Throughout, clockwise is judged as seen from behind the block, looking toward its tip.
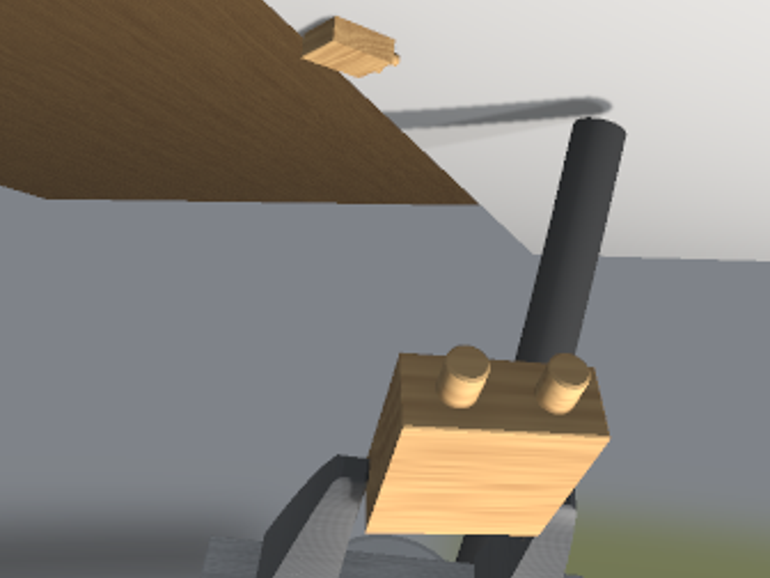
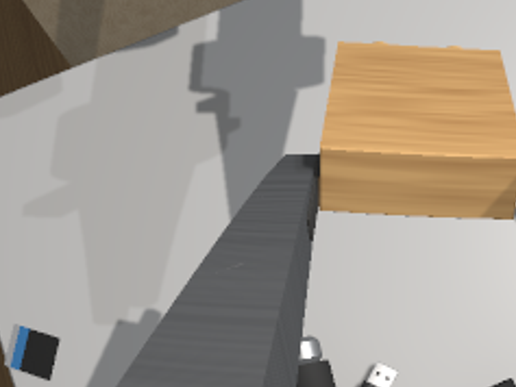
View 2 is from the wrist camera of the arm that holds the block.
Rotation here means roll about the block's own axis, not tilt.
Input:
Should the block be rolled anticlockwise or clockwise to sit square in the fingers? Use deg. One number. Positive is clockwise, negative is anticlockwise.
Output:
-6
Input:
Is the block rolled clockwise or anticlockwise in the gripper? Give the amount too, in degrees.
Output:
clockwise, 6 degrees
